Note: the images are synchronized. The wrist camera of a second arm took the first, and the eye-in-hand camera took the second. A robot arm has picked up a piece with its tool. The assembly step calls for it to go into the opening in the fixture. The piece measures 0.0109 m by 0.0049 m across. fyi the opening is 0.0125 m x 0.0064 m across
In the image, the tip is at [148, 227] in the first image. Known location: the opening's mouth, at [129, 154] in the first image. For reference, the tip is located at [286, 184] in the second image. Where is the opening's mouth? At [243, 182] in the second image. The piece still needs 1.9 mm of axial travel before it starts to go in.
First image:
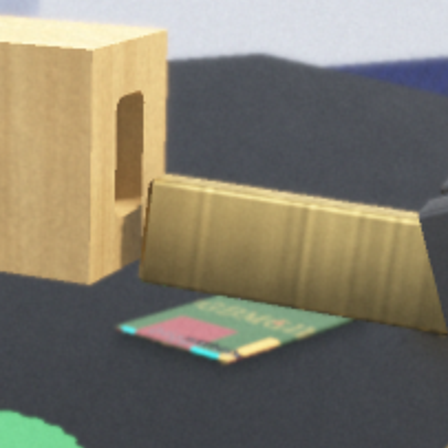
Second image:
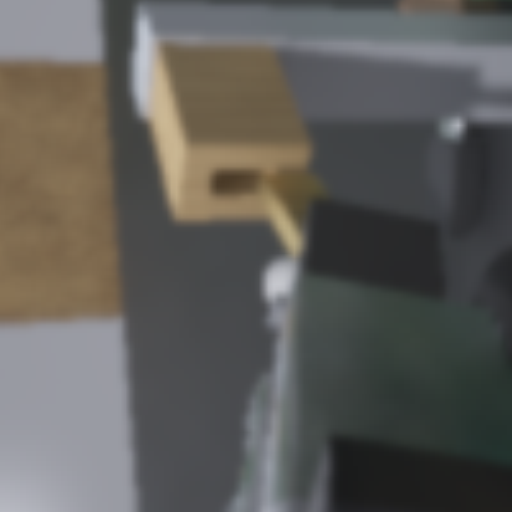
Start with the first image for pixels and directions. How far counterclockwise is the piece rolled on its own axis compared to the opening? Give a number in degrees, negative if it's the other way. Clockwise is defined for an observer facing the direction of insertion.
-4

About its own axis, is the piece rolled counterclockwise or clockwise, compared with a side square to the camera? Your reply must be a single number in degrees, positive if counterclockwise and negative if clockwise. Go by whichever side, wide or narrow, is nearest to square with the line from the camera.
11
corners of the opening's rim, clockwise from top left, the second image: [212, 169], [278, 168], [273, 195], [208, 196]
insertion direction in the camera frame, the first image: [-0.89, -0.15, 0.43]

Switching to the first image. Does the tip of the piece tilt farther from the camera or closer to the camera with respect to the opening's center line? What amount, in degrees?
closer, 10°

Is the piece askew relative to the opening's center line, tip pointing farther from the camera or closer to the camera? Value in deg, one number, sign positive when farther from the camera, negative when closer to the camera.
-10

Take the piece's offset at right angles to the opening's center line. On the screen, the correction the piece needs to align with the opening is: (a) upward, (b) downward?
(a) upward
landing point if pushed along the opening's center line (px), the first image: [131, 224]
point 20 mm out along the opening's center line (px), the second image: [266, 253]
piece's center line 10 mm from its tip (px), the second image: [303, 211]
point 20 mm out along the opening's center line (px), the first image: [314, 175]

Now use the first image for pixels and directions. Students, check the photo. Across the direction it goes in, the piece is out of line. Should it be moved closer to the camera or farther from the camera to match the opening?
Closer

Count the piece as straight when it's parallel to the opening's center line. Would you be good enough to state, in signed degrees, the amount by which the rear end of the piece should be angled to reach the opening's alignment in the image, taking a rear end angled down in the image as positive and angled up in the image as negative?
-2°

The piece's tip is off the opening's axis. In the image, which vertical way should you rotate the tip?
Down
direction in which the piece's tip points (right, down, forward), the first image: [-0.95, -0.18, 0.27]
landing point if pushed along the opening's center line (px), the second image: [283, 177]

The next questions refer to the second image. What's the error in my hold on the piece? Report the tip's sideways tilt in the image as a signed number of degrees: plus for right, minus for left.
-7°

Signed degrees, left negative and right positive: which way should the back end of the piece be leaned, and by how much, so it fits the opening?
-7°
